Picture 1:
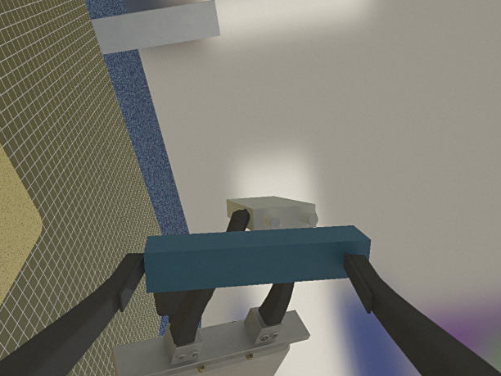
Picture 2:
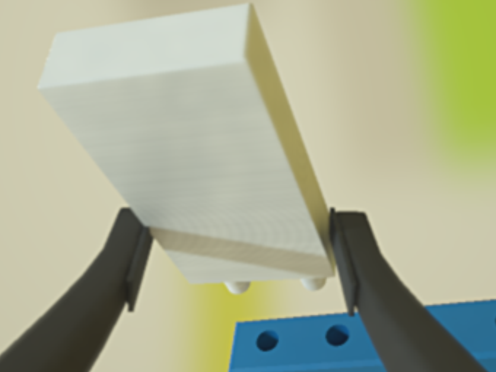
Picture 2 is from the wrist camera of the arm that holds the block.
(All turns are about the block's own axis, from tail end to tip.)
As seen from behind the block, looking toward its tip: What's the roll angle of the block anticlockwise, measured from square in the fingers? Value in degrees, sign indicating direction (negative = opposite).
-4

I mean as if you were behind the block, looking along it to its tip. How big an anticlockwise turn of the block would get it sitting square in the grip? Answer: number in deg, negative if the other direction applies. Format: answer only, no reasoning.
4
